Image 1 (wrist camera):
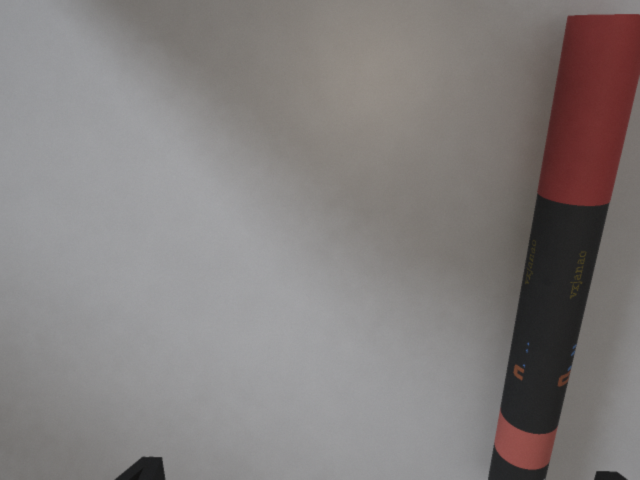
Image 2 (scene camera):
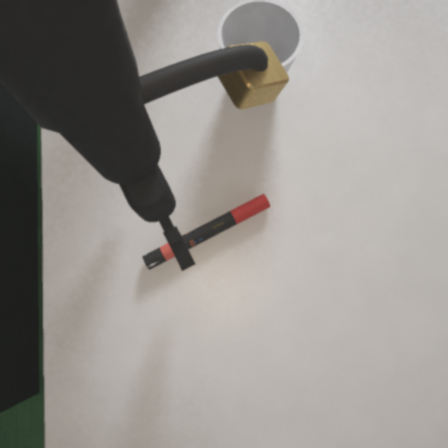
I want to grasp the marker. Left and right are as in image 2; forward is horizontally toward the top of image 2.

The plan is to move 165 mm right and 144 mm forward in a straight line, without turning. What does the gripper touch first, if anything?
The cup
